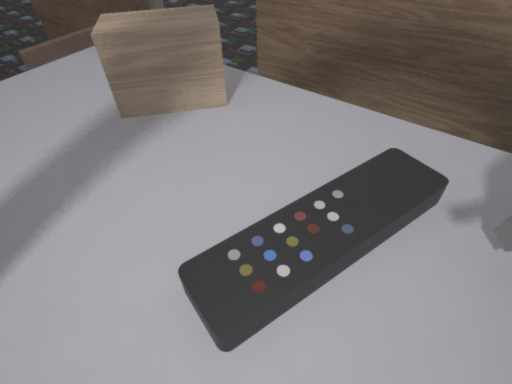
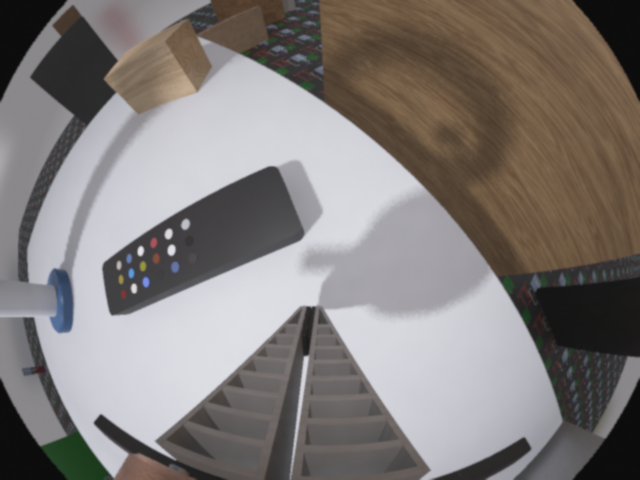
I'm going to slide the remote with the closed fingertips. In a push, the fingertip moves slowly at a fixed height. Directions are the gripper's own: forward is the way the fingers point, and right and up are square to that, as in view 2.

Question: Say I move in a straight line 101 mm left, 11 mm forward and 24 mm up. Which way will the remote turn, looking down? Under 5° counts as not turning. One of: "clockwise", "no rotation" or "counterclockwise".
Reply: no rotation

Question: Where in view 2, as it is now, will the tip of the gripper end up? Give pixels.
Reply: [167, 265]

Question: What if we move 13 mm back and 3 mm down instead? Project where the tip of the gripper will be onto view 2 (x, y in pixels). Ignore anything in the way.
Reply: [310, 334]
